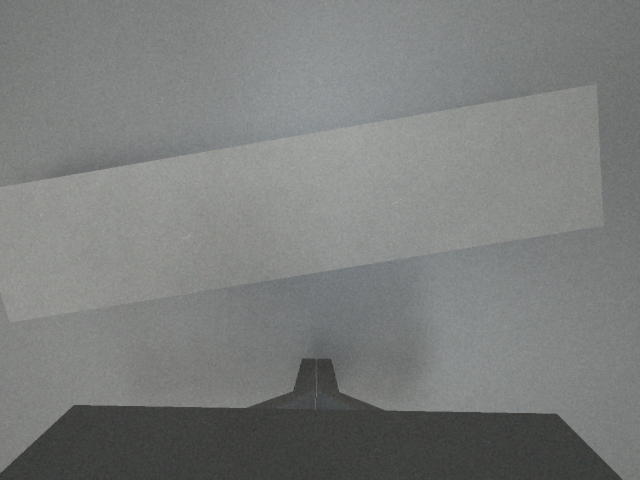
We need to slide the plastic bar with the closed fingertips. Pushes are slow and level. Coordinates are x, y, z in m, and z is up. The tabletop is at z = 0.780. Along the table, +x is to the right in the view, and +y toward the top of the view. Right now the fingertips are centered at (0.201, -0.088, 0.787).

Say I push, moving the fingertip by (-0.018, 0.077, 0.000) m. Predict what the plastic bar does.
It slides, and turns clockwise by about 15° (seen from above).
